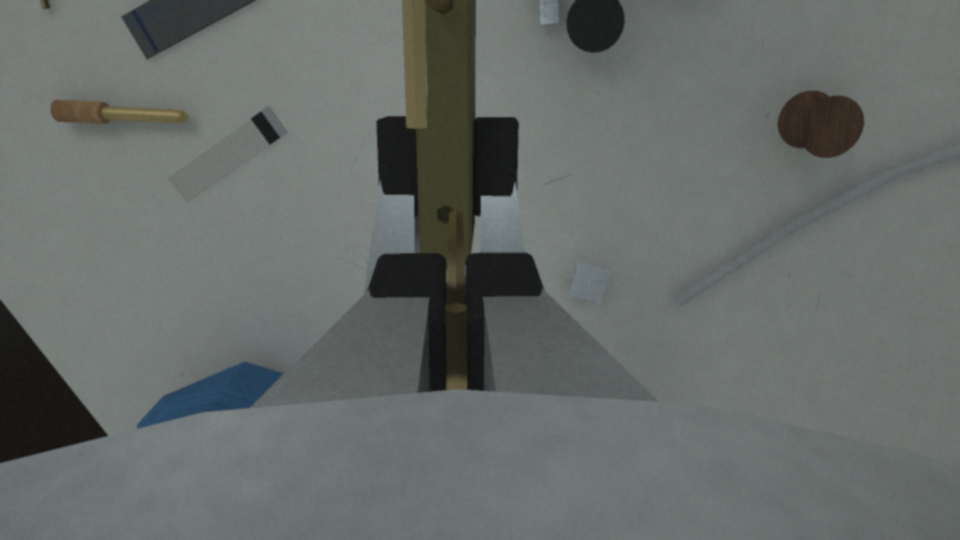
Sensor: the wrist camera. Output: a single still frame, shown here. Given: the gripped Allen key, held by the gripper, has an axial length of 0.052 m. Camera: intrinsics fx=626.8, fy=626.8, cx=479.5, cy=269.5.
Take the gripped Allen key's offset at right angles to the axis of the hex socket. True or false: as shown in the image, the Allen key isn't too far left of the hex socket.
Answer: True
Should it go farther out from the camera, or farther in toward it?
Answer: Farther out from the camera, 2.5 mm.
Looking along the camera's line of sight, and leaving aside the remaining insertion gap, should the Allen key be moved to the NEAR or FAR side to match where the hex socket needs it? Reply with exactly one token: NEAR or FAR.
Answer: FAR
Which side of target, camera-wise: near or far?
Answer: Near.
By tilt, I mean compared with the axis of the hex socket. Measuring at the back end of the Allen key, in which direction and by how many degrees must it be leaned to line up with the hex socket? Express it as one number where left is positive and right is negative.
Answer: +3°
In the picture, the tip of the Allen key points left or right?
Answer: left
